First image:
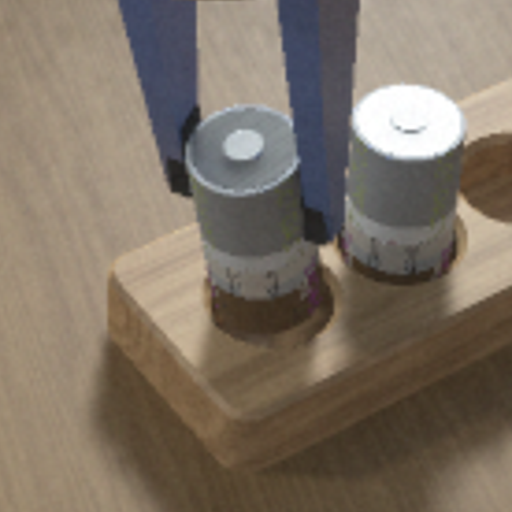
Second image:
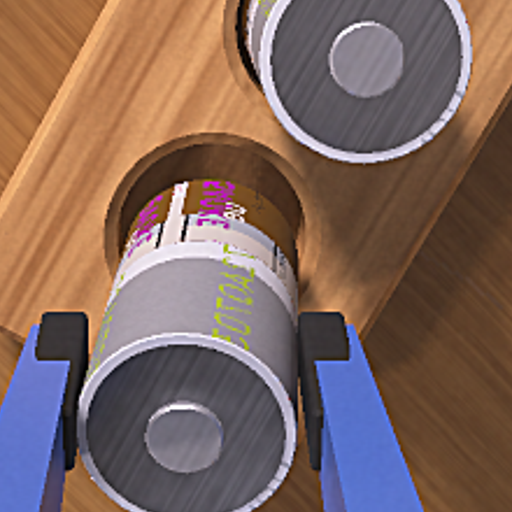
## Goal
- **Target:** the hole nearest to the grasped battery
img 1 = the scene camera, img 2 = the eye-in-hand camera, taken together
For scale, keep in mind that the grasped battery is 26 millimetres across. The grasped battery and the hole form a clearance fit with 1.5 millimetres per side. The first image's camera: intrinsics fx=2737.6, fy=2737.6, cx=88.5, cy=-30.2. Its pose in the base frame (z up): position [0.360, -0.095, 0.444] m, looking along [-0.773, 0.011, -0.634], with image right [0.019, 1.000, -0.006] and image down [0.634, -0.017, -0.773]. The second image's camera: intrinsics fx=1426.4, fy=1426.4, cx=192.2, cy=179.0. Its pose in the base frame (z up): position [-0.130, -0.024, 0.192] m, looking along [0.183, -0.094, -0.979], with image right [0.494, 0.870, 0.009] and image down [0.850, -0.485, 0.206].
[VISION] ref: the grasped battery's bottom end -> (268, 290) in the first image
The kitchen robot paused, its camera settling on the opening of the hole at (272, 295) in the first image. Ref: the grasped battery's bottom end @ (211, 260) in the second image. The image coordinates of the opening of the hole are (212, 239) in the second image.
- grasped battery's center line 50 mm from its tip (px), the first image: (244, 148)
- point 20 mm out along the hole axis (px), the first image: (275, 234)
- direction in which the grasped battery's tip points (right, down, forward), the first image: [0.15, 0.70, 0.70]
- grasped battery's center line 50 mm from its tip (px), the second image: (185, 434)
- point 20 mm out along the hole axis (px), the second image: (215, 275)
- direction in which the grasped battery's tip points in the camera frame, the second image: [0.07, -0.35, 0.93]
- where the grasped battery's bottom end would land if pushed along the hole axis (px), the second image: (210, 253)
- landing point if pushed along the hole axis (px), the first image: (267, 301)
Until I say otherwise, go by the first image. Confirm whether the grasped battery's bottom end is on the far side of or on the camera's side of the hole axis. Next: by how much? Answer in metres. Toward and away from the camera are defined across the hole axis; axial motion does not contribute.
camera's side, 0.0020 m
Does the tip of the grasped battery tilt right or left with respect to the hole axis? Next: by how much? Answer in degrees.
right, 8°
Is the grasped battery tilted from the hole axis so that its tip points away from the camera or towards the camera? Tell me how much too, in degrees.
away, 6°
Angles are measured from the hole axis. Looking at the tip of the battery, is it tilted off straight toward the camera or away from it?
Away
